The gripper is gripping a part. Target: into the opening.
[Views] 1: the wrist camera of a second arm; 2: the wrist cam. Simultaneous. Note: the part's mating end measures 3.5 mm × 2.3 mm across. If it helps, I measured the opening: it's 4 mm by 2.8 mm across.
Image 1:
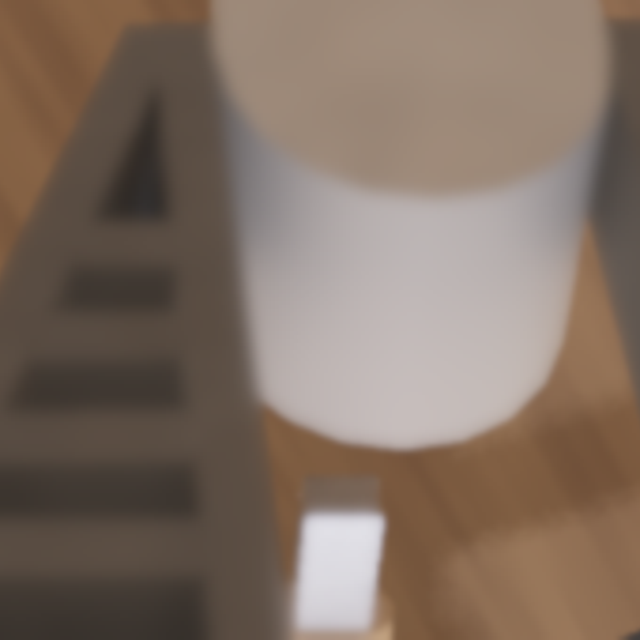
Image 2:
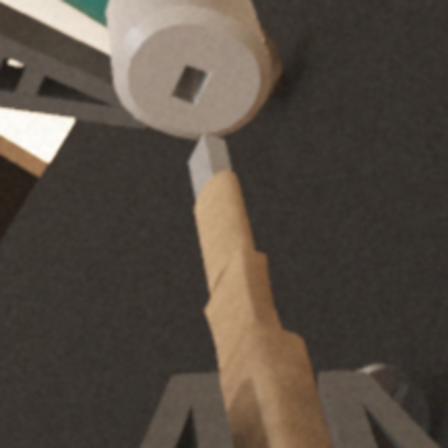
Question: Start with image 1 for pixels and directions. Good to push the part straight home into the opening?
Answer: Yes. It's lined up and straight, so slide it straight in.
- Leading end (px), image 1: (342, 496)
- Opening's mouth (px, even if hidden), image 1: (359, 291)
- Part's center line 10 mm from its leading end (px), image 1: (329, 612)
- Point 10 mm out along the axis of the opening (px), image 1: (344, 425)
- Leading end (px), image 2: (206, 150)
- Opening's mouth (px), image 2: (190, 85)
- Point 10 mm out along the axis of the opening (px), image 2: (199, 126)
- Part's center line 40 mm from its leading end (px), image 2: (258, 389)
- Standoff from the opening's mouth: 15.7 mm
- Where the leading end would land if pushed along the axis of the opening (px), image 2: (191, 83)
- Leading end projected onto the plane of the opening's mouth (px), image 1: (364, 290)
